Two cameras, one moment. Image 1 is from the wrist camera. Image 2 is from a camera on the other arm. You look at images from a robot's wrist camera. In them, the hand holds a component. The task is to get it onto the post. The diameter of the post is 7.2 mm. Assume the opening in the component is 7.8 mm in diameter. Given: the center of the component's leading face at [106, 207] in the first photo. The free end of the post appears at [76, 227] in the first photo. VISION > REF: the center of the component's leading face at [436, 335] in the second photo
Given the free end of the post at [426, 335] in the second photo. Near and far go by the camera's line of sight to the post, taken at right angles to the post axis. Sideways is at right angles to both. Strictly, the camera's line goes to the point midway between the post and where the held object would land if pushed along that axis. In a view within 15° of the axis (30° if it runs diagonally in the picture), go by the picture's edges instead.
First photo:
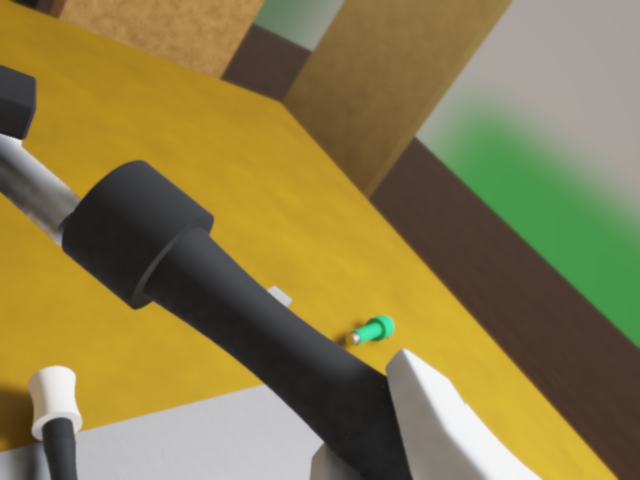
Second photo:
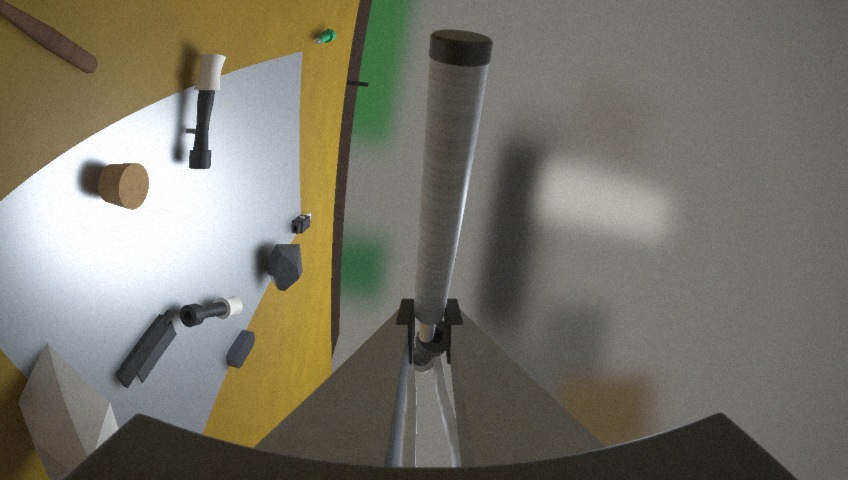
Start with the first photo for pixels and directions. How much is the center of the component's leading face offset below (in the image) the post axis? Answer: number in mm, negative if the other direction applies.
-5.0
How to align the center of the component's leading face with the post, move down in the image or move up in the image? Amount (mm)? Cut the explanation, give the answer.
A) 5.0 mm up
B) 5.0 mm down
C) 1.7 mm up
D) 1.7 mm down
B
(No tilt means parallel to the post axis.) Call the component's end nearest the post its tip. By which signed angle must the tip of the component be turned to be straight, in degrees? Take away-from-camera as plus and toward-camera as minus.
+13°
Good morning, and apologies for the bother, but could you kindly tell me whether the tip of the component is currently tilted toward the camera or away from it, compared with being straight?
Toward
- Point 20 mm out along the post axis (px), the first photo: [169, 310]
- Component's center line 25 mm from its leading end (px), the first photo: [239, 314]
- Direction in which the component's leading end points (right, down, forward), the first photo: [-0.78, -0.62, 0.10]
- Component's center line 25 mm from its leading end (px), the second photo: [428, 346]
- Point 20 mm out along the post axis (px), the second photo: [424, 352]
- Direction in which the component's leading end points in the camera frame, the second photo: [0.16, -0.51, -0.85]
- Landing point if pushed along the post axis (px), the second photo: [436, 333]
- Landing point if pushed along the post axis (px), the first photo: [97, 199]
